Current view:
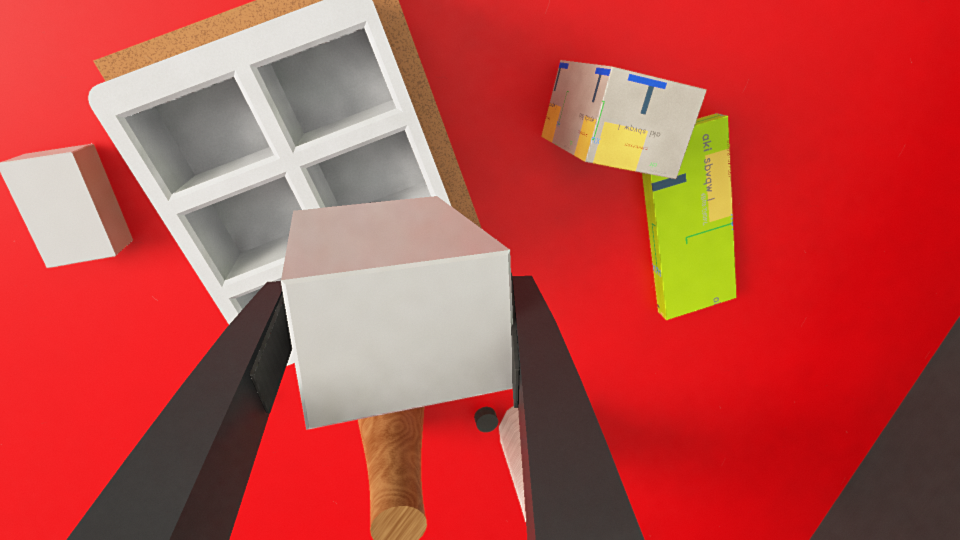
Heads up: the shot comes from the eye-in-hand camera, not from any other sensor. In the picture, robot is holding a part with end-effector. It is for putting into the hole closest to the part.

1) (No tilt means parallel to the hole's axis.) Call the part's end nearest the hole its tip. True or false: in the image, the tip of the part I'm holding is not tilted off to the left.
False
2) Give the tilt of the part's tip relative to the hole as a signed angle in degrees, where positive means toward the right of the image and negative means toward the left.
-5°
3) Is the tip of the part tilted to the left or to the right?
The tip is tilted to the left.
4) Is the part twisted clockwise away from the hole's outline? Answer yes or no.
Yes
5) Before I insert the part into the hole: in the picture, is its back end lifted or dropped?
Lifted
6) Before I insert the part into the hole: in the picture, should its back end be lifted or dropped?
Dropped
